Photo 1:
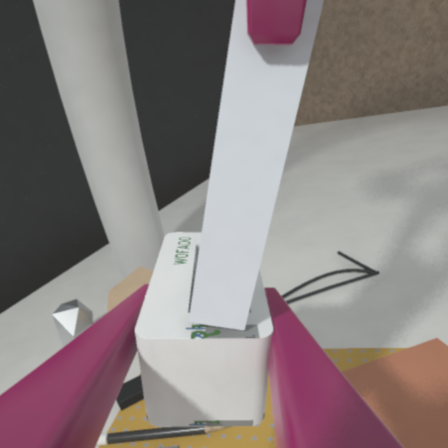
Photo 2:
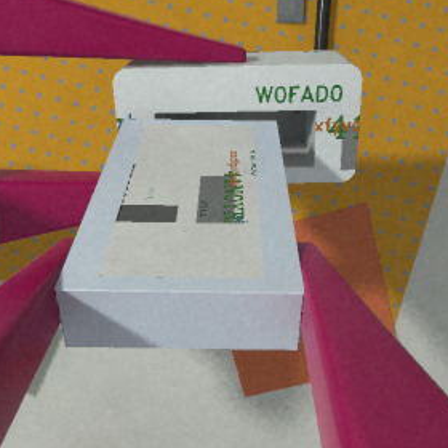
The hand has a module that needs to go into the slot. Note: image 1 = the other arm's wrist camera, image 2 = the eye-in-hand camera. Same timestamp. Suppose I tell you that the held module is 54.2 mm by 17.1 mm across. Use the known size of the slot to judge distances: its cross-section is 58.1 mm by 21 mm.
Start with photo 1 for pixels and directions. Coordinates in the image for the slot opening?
(219, 272)

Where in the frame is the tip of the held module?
(219, 284)

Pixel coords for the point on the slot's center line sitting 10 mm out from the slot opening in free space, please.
(219, 249)

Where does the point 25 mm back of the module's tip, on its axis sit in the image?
(230, 219)

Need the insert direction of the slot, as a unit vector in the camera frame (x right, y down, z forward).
[-0.02, 0.86, 0.51]

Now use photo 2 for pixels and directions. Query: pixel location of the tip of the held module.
(200, 142)

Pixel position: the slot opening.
(235, 140)

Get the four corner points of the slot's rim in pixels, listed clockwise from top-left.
(154, 113), (316, 110), (314, 166), (158, 169)

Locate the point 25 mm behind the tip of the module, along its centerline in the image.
(197, 173)

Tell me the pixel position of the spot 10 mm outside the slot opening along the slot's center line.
(235, 147)

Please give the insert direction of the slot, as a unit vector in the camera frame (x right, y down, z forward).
[0.02, -0.42, 0.91]

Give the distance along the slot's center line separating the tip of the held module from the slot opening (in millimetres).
2

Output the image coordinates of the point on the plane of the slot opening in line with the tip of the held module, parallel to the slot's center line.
(200, 140)

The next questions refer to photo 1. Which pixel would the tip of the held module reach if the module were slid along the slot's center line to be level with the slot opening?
(219, 288)

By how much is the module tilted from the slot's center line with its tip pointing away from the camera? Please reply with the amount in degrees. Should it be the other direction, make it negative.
0

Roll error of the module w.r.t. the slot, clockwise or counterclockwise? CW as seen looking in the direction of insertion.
Clockwise

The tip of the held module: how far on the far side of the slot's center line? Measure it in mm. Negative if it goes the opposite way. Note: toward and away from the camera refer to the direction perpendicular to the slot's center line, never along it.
-13

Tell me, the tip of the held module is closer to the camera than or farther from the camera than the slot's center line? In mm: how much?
13 mm closer

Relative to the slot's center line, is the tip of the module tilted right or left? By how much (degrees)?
9° left

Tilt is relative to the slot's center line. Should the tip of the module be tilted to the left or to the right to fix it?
The tip should be tilted to the right.

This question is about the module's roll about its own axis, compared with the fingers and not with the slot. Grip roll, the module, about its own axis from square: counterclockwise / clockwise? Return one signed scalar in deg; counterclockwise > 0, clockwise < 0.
0

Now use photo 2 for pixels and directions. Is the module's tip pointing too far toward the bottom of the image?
No

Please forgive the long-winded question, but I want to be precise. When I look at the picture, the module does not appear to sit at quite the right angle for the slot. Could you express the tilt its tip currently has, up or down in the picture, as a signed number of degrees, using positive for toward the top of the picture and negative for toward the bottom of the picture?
+9°
